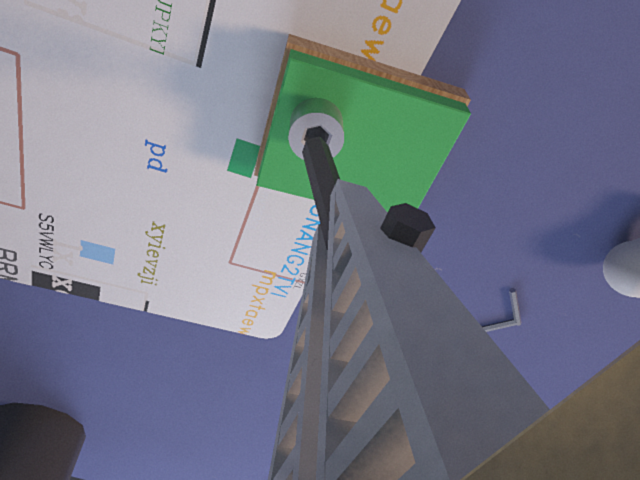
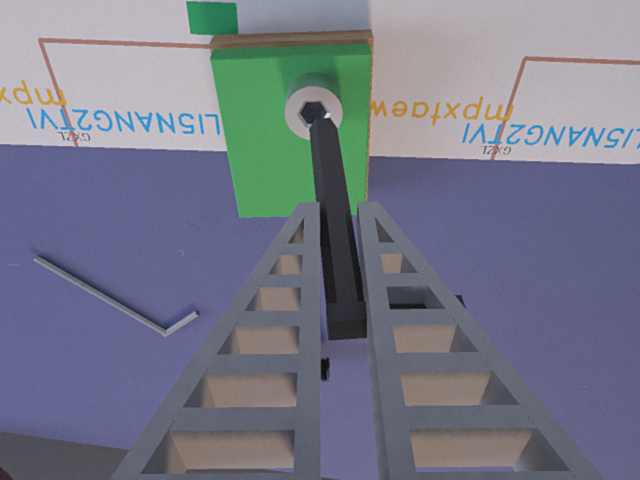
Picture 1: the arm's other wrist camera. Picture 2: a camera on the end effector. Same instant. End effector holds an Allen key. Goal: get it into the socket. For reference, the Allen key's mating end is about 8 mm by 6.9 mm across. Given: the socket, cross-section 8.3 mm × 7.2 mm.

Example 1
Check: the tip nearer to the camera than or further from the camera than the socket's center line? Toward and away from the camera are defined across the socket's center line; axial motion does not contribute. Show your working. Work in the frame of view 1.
View 1: tip at (314, 147), socket at (316, 138)
View 2: tip at (323, 127), socket at (313, 114)
Let g be the gap along the axis, d the offset away from view 1's camera, and s the offset to the right in view 1
s ≈ -0.4 mm
In view 1 it looks 2.6 mm out along the axis: 0.48 g + 0.88 d = 2.6
In view 2 it looks 2.7 mm across the axis (right is positive): -0.94 d + 0.34 s = 2.7
Solving: g = 10.9 mm, d = -3.0 mm
So: nearer
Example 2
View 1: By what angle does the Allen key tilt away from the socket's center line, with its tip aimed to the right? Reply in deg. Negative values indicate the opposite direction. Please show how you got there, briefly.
Tip at (314, 147)
20 mm back along its center line: (326, 185)
If it were straight, that would be at (314, 187)
The difference has a component of 11.6 px to the right
At about 3.89 px/mm, that's 11.6 / 3.89 = 3.0 mm
Its back end leans asin(3.0 / 20) = 9° that way, so its tip points to the left
So: -9
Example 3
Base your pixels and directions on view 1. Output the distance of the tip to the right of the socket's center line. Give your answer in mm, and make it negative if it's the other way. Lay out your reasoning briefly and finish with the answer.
Tip at (314, 147), socket at (316, 138)
Gap along the axis ≈ 10.8 mm
Pushed straight in, it lands at (315, 129)
Its miss has a component of 1.4 px to the left
Scale that way ≈ 3.23 px/mm
Offset = 1.4 / 3.23 = 0.4 mm
So: -0.4
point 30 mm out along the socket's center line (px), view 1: (316, 195)
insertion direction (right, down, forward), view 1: [0.00, -0.66, 0.75]
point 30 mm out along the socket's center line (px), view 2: (312, 168)
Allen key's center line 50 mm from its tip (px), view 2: (341, 268)
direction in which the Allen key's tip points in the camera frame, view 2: [-0.07, -0.75, 0.65]
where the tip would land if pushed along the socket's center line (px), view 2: (322, 110)
